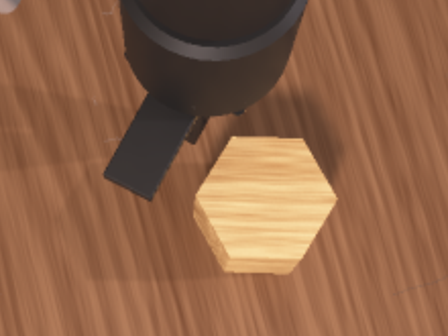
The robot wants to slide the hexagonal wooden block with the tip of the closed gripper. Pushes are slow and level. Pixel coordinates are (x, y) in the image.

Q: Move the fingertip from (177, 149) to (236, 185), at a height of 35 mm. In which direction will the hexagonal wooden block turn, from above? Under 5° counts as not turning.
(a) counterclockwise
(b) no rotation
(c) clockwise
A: b
